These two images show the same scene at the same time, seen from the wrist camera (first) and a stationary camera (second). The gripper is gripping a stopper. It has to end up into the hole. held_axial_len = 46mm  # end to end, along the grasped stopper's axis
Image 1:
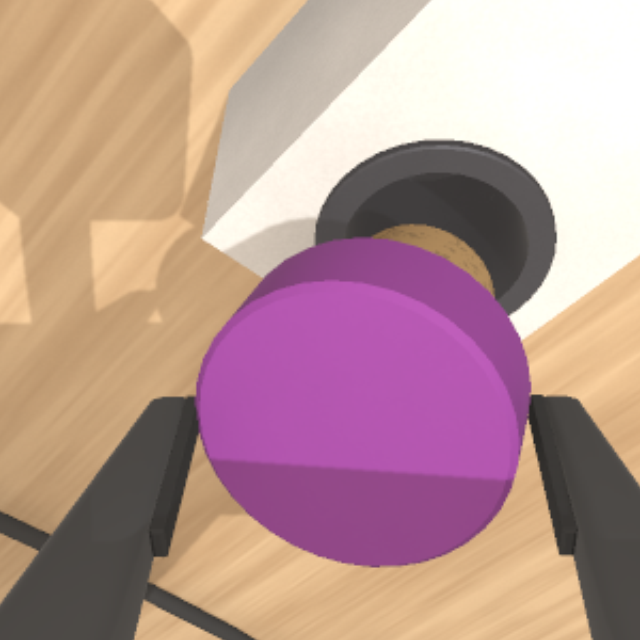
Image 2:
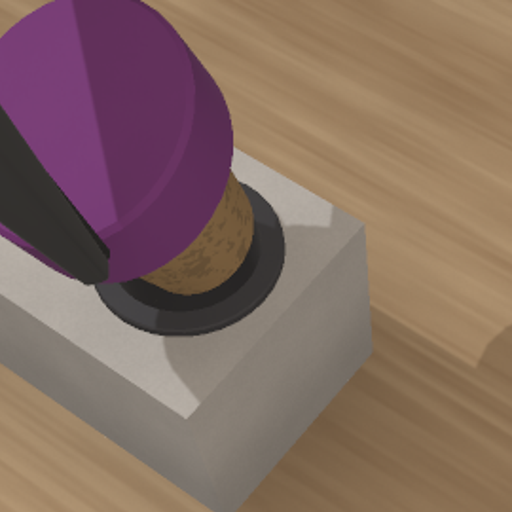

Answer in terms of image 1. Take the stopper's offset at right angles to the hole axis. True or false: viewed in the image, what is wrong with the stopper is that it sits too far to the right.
False

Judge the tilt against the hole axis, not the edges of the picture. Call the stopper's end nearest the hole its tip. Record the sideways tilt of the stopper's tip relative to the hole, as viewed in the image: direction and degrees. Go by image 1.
Right, 12°

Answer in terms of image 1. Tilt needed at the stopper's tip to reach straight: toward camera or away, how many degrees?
Toward, 17°

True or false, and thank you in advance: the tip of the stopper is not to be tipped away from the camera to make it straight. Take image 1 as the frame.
True

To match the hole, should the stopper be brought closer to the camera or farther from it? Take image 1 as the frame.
Closer
